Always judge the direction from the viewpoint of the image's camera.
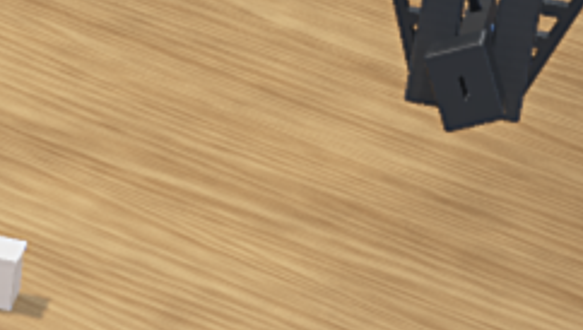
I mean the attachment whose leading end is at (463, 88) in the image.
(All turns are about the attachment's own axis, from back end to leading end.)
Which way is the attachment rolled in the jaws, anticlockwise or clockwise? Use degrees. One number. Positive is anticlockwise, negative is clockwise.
26
